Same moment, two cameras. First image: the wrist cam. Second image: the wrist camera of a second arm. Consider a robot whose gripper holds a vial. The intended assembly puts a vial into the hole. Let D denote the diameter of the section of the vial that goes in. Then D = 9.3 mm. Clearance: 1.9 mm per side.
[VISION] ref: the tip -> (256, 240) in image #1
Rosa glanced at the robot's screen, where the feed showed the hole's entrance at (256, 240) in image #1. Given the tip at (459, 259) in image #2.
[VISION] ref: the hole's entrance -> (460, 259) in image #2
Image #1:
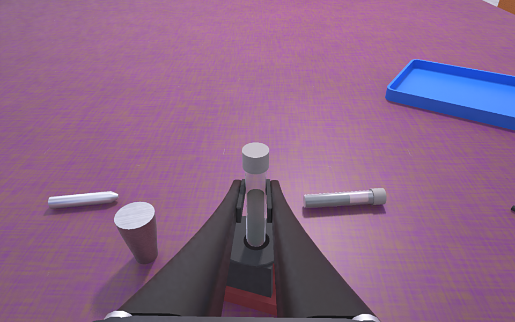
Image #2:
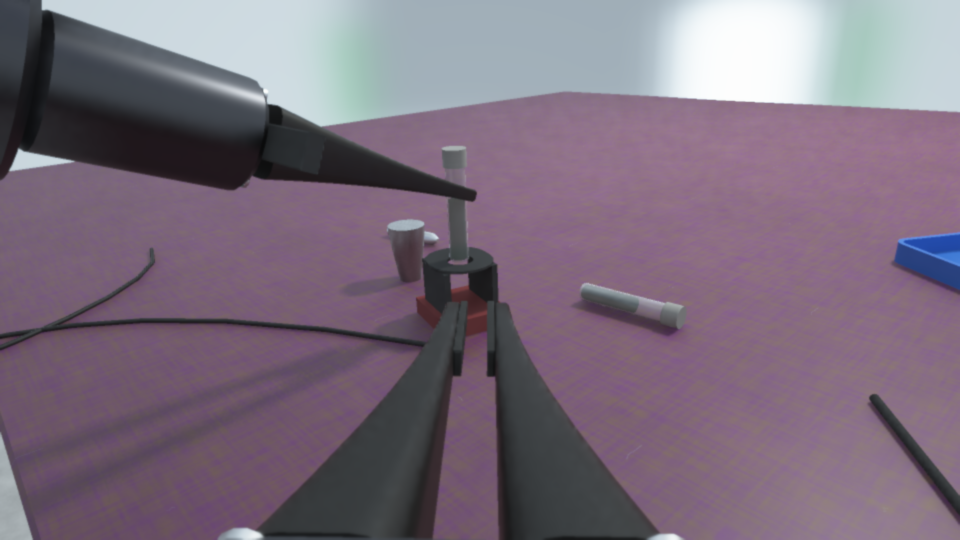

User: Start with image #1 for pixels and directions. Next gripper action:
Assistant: It's lined up and straight, so guide it straight in.
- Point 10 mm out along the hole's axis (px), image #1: (256, 225)
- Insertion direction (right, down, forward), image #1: [0.02, 0.81, 0.58]
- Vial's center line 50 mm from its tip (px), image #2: (454, 157)
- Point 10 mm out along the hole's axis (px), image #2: (459, 240)
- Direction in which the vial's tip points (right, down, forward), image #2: [0.03, 0.92, 0.38]
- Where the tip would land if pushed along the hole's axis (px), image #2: (459, 259)
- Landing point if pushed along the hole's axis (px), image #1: (256, 240)
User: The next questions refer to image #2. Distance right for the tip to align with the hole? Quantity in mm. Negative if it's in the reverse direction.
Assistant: 0
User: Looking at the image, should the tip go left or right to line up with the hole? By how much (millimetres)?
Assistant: 0 mm
